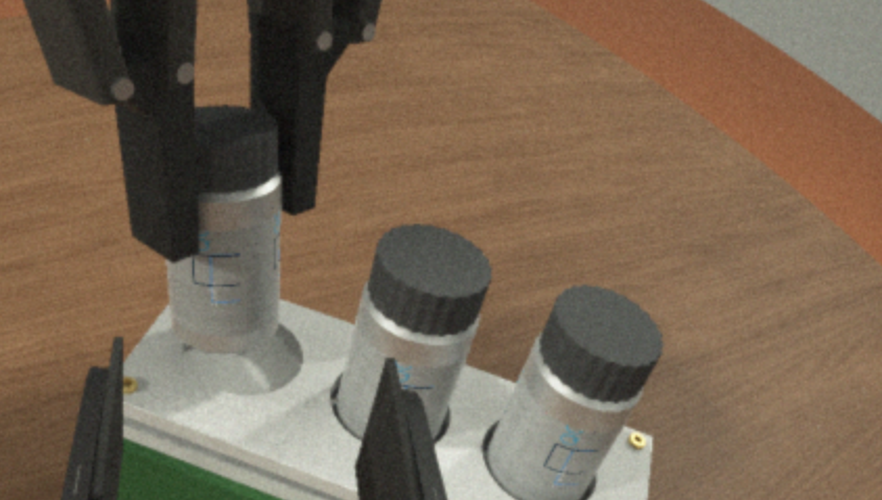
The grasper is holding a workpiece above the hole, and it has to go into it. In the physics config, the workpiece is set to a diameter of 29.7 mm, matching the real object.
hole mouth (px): (243, 351)
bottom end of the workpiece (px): (225, 326)
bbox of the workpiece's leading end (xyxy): [179, 301, 271, 354]
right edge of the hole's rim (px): (303, 358)
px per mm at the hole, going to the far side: 2.4
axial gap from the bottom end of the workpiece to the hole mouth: 8.0 mm
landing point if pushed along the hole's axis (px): (223, 347)
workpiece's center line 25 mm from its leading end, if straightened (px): (232, 254)
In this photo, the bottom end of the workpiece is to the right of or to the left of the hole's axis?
left
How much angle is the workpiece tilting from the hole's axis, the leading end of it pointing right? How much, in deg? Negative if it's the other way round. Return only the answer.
6
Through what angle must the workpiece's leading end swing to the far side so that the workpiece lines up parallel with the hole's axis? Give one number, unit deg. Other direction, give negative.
7
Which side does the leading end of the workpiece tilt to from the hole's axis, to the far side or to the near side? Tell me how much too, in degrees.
7° to the near side
